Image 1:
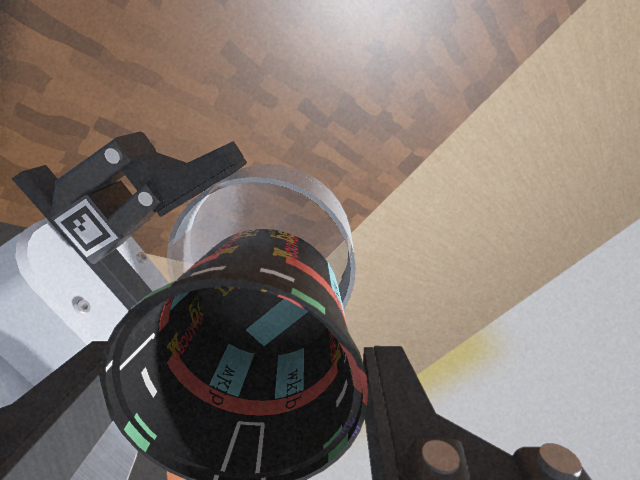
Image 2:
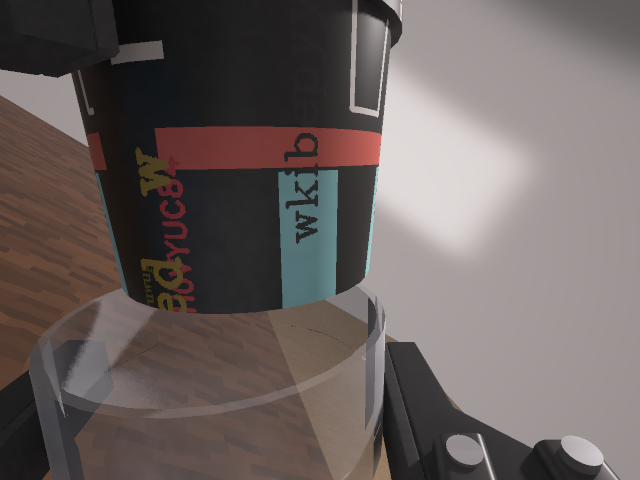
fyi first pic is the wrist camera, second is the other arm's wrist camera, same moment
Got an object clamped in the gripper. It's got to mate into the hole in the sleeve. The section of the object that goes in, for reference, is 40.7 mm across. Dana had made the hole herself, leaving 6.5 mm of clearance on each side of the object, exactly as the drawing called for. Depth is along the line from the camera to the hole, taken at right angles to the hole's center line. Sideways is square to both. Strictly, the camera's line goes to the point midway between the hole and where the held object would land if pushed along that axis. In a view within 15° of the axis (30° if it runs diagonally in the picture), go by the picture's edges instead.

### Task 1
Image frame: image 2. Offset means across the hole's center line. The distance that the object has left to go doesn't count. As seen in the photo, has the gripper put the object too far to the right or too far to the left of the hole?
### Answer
It has put it too far to the right.
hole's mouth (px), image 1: (261, 271)
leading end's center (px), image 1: (266, 296)
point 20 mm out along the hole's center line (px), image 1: (246, 305)
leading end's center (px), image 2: (252, 266)
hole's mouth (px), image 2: (226, 309)
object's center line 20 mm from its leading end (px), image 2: (245, 149)
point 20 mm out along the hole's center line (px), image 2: (217, 198)
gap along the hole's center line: 7.9 mm
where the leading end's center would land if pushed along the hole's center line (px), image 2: (255, 308)
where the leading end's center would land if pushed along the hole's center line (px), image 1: (271, 283)
